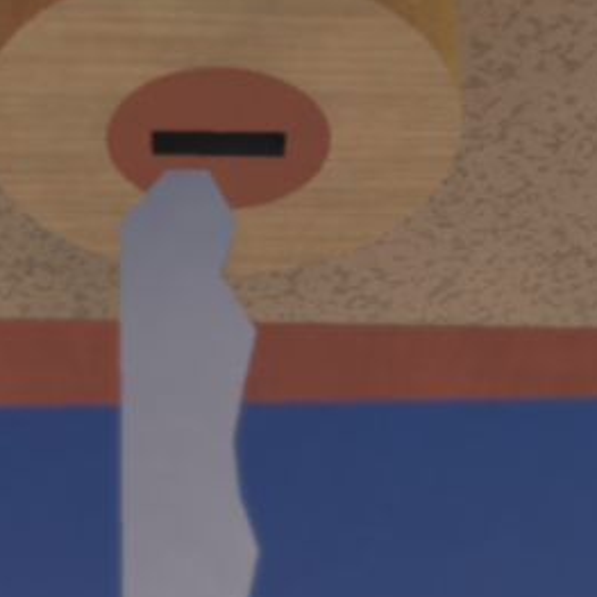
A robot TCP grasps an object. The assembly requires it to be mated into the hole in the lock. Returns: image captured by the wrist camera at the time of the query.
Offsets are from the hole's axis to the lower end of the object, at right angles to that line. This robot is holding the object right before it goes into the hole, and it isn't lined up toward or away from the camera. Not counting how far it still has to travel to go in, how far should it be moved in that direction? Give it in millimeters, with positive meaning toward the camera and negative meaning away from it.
-4 mm
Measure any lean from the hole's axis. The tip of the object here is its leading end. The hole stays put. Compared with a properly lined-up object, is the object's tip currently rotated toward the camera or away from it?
The tip is rotated 11° toward the camera.
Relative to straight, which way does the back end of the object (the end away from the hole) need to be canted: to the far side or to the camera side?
Camera side
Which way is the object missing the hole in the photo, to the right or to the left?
It's missing it to the left.
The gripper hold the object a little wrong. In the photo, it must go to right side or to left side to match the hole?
Right side
